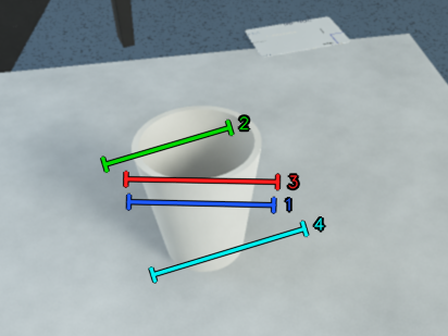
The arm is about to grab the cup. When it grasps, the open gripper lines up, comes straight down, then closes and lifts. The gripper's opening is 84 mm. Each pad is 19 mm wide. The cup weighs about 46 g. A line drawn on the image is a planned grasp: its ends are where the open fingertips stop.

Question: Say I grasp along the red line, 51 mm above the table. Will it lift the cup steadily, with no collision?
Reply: Yes
